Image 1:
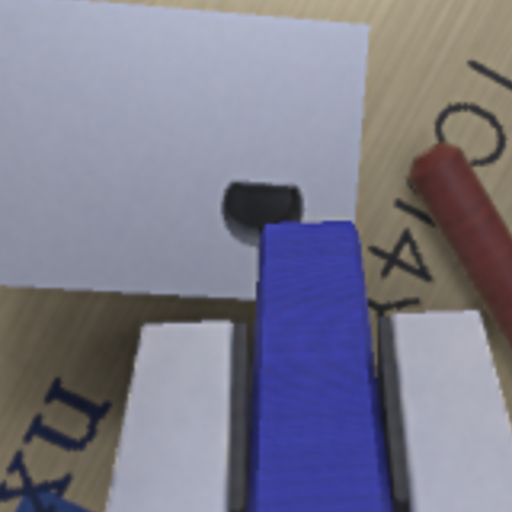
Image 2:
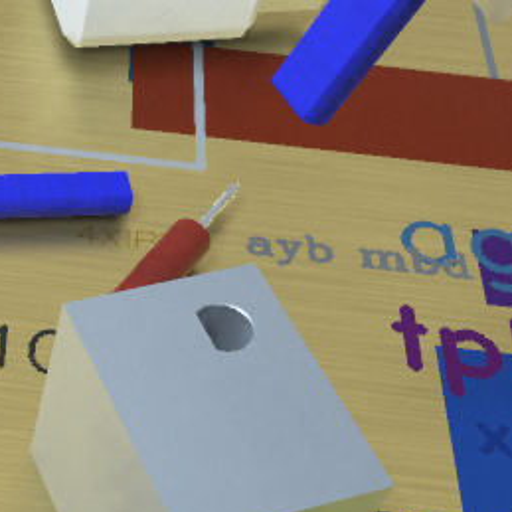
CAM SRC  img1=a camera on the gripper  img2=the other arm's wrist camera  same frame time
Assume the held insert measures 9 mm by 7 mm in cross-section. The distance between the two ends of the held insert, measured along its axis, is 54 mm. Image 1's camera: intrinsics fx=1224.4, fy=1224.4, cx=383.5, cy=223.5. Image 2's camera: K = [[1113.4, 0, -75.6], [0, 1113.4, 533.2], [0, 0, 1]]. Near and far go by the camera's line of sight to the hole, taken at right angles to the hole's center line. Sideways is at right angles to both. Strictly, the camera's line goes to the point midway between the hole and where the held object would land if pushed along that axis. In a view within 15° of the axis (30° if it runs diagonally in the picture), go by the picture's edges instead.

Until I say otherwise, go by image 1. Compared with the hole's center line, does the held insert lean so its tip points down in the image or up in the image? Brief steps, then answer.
Tip at [309, 247]
30 mm back along its center line: [317, 459]
If it were straight, that would be at [342, 302]
The difference has a component of 163.2 px down in the image
At about 15.28 px/mm, that's 163.2 / 15.28 = 10.7 mm
Its tail end leans asin(10.7 / 30) = 21° that way, so its tip points up in the image
=> up
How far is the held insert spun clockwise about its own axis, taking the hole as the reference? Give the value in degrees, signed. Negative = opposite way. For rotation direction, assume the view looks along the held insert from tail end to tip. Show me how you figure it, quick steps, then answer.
Across its tip, its midline runs from [258, 249] to [360, 245]
Matched to the hole, that would run from [258, 243] to [360, 250]
So it's rolled about 7° counterclockwise
=> -7
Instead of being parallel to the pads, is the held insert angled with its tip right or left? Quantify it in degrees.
0°
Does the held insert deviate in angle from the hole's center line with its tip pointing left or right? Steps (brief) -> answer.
Tip at [309, 247]
30 mm back along its center line: [317, 459]
If it were straight, that would be at [342, 302]
The difference has a component of 22.8 px left
At about 15.52 px/mm, that's 22.8 / 15.52 = 1.5 mm
Its tail end leans asin(1.5 / 30) = 3° that way, so its tip points right
=> right
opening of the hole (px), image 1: [262, 208]
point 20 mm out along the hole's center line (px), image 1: [268, 225]
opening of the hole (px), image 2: [223, 326]
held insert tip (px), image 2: [298, 102]
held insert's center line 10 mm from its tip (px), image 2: [351, 32]
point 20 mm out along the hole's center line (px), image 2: [263, 230]
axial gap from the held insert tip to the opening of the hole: 38.9 mm
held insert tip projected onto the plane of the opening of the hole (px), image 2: [214, 313]
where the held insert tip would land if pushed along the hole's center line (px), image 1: [287, 208]
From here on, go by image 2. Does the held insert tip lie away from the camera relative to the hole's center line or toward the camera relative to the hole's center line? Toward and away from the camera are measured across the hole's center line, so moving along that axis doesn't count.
away
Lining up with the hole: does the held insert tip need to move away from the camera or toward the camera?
toward
